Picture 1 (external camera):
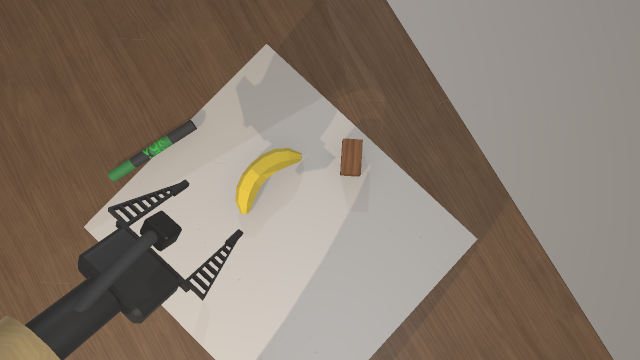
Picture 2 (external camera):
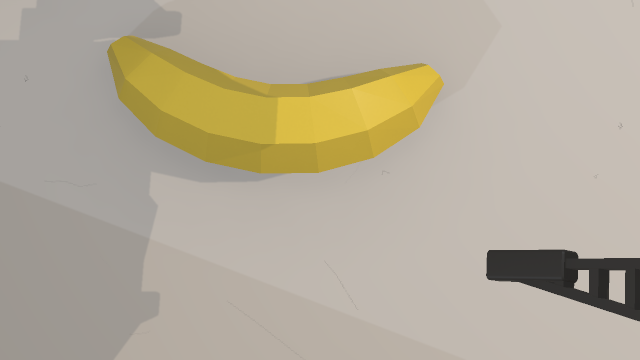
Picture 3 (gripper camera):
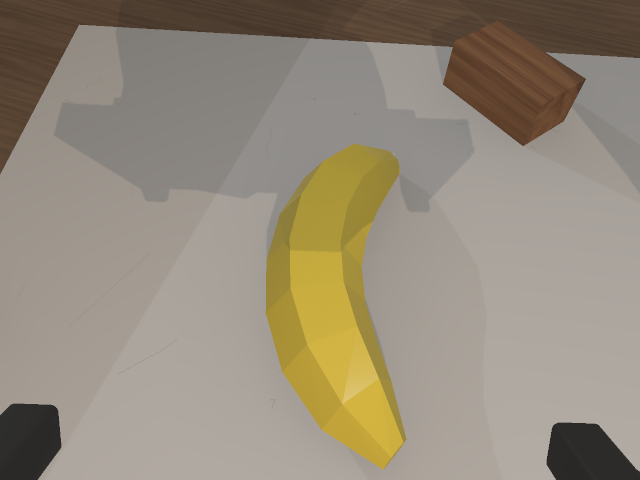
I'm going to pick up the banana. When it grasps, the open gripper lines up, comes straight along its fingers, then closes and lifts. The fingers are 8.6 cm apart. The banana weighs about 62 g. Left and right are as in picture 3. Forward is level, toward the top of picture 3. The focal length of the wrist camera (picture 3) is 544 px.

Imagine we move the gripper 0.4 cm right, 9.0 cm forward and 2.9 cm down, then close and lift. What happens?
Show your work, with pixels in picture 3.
Open fingertips: (186, 164) and (459, 175)
Their height above the table: 4.2 cm
Way in: clear.
Between the pads: nothing. They close 1.5 cm to the side of it.
Answer: The fingers miss it, and close on air.
